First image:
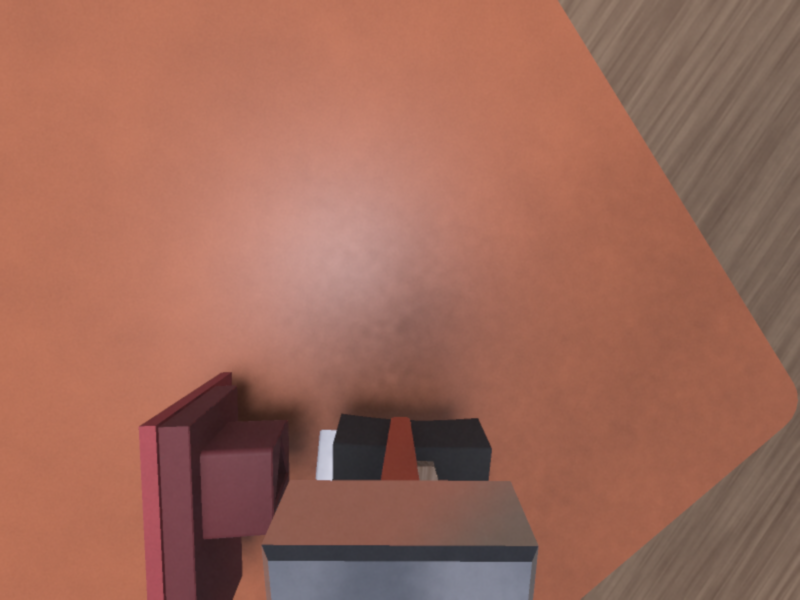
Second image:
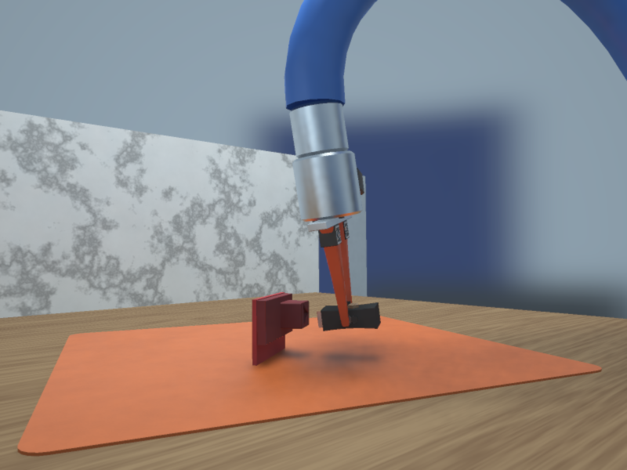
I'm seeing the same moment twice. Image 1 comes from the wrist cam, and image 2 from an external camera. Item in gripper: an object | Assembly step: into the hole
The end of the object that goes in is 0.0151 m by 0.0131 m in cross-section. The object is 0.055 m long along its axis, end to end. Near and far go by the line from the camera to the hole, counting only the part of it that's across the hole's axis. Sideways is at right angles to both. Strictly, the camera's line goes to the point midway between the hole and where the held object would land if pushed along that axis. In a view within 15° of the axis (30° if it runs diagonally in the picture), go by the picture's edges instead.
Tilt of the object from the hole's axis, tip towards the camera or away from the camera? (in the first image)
Away
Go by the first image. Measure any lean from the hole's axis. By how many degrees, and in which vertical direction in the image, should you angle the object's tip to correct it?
4° down
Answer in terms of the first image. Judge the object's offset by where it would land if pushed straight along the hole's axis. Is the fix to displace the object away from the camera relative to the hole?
No
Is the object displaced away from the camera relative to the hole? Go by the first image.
Yes
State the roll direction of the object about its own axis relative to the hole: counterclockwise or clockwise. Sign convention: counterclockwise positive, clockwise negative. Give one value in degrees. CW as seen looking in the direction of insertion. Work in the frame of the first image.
+8
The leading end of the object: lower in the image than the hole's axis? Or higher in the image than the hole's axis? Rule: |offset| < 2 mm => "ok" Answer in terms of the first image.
Higher
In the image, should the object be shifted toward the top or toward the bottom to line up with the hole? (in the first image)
Toward the bottom
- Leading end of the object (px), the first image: (320, 453)
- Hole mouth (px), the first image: (282, 472)
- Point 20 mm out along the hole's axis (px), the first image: (344, 468)
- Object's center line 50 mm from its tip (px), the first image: (466, 457)
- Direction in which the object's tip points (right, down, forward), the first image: [-1.00, -0.04, -0.03]
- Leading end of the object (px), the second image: (318, 318)
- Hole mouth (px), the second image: (305, 314)
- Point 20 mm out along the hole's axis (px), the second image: (326, 314)
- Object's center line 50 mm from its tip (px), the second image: (372, 315)
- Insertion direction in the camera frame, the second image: [-0.97, 0.02, 0.26]
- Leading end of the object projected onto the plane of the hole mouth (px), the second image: (306, 318)
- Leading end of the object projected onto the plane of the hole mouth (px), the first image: (284, 455)
